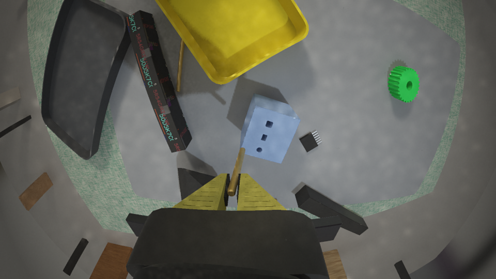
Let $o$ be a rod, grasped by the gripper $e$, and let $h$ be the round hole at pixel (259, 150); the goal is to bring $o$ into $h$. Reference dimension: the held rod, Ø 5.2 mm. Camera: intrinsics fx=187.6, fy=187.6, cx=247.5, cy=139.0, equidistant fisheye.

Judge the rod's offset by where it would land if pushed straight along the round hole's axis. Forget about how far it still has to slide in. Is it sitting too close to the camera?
Yes
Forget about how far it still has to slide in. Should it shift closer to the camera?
No
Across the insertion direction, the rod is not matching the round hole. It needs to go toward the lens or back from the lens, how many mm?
Back from the lens, 9.9 mm.
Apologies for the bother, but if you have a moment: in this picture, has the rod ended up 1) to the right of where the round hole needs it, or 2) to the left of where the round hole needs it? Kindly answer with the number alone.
2
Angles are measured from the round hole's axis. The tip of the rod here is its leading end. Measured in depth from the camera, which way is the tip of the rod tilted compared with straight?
Away from the camera
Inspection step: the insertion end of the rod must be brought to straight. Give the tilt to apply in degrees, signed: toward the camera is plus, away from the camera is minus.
5°
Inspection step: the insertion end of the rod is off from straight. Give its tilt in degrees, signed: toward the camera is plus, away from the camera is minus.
-5°
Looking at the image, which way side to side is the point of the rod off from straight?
Right
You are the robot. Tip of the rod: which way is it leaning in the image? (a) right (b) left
a
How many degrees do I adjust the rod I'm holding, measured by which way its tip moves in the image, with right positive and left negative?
-5°
